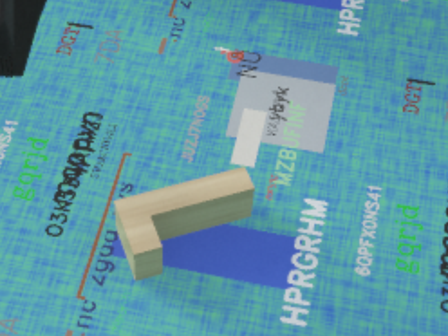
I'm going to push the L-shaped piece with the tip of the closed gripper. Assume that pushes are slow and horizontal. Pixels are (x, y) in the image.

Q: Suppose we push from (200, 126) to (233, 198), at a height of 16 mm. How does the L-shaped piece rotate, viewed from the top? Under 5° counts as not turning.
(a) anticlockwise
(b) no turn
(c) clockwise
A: c
